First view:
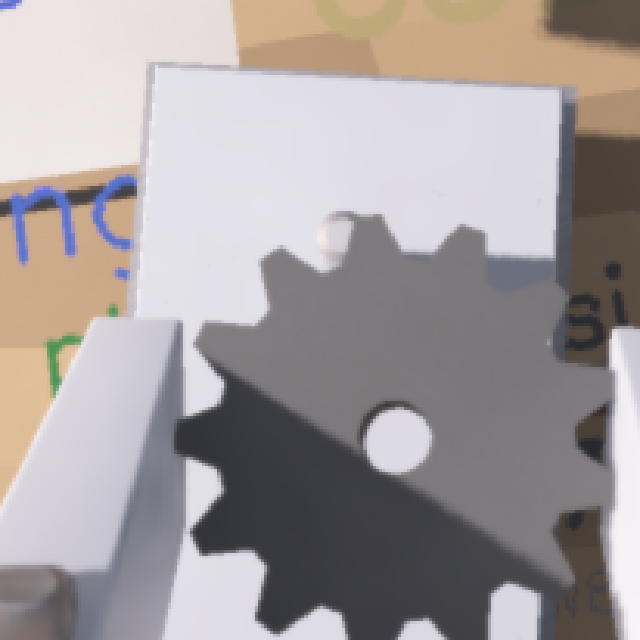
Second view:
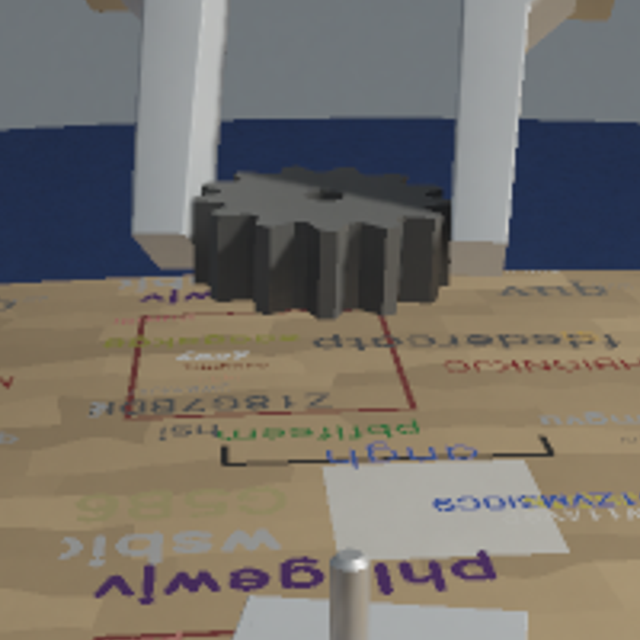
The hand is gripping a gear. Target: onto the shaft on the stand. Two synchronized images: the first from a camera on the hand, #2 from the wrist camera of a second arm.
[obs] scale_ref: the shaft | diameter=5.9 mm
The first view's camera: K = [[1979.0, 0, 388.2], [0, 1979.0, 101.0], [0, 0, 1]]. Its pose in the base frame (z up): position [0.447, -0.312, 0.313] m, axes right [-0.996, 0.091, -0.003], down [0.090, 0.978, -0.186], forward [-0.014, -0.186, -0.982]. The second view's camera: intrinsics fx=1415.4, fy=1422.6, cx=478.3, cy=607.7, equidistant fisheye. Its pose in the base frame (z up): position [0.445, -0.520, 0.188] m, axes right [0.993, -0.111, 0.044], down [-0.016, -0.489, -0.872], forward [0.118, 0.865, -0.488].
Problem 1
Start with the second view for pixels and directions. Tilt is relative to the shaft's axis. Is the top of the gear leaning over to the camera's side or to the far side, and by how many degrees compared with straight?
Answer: To the camera's side, 2 degrees.
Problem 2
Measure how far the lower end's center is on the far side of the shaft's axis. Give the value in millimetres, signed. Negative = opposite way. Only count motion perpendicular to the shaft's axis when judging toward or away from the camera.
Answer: 24
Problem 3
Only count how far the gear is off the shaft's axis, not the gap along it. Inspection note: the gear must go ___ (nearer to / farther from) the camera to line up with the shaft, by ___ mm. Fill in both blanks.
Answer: Nearer to, 24 mm
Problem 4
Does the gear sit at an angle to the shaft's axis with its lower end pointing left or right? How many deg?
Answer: 1° left
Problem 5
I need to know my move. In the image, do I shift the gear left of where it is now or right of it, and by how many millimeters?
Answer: Right of it, 4 mm
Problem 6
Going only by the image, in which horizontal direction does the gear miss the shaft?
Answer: Leftward
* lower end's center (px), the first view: (398, 442)
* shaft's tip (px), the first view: (343, 235)
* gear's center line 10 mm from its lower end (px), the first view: (395, 438)
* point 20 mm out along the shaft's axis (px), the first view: (338, 211)
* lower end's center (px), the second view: (321, 277)
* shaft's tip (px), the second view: (350, 554)
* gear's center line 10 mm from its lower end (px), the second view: (323, 213)
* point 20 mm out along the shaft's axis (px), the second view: (350, 425)
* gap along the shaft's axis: 34 mm
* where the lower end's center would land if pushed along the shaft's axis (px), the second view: (321, 486)
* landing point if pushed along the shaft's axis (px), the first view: (397, 448)
